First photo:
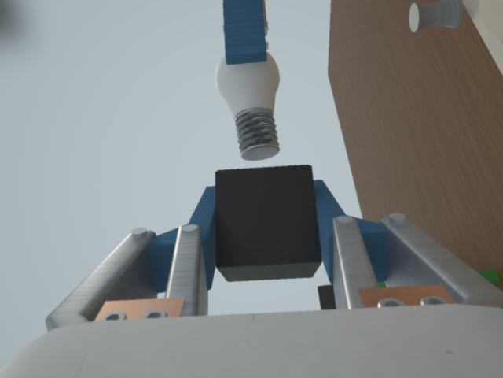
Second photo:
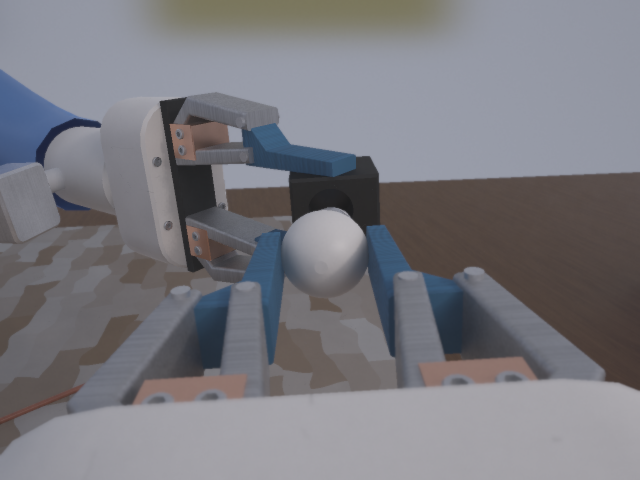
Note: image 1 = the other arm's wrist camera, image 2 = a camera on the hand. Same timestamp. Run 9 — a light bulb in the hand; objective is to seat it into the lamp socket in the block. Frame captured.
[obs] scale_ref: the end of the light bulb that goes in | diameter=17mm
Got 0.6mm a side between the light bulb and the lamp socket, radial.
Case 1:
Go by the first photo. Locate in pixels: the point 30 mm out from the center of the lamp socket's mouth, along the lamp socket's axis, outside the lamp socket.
x=251, y=116
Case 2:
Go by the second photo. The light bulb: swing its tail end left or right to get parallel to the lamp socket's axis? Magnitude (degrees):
Right, 5.3°
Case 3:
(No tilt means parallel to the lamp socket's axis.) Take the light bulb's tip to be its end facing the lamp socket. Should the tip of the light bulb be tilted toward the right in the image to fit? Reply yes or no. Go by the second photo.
no
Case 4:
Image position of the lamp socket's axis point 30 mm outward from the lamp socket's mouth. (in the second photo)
x=333, y=236
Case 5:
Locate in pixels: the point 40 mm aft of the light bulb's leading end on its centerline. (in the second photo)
x=323, y=258
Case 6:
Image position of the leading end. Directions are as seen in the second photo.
x=332, y=227
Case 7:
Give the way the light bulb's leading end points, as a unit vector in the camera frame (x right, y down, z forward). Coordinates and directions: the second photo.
[0.10, -0.25, 0.96]
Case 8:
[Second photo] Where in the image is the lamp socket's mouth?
x=330, y=210
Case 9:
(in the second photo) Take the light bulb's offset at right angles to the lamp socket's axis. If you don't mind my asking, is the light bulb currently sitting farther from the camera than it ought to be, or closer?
farther
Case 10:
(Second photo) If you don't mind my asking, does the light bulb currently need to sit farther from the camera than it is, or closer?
closer
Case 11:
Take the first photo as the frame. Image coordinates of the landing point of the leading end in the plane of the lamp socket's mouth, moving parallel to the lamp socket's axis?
x=262, y=181
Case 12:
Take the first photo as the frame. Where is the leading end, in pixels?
x=260, y=154
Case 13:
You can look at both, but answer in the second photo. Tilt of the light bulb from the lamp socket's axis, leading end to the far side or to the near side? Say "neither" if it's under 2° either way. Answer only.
Far side
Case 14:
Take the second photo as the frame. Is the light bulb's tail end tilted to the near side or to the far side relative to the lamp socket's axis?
Near side
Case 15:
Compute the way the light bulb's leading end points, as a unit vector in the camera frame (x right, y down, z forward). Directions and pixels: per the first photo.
[0.15, 0.95, -0.27]
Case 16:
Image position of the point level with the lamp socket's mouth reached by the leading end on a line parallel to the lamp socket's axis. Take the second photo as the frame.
x=330, y=218
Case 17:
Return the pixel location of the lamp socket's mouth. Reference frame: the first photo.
x=254, y=182
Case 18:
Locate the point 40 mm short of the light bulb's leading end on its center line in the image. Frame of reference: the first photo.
x=245, y=68
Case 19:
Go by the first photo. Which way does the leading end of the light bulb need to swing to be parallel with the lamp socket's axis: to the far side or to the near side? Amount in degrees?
Near side, 5.6°
